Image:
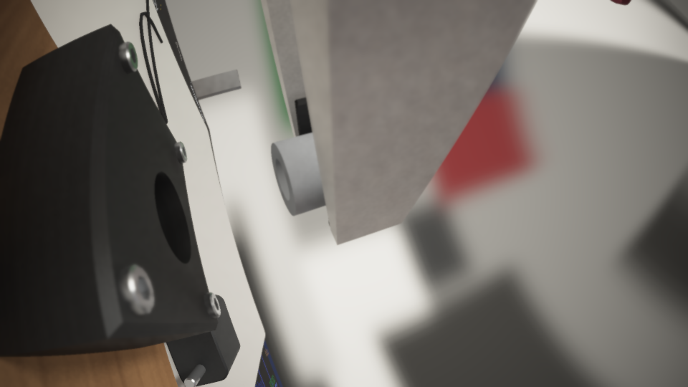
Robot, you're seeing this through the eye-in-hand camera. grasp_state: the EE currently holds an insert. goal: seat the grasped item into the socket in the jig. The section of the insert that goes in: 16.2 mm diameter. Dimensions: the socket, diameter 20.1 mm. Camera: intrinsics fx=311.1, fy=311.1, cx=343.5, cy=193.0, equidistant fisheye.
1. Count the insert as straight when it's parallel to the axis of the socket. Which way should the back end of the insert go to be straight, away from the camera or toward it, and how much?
Toward the camera, 5 degrees.
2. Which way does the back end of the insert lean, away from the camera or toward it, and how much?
Away from the camera, 5 degrees.
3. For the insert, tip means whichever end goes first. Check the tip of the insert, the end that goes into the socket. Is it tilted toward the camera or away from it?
Toward the camera
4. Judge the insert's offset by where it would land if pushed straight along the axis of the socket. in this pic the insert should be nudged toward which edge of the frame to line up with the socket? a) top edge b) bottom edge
b
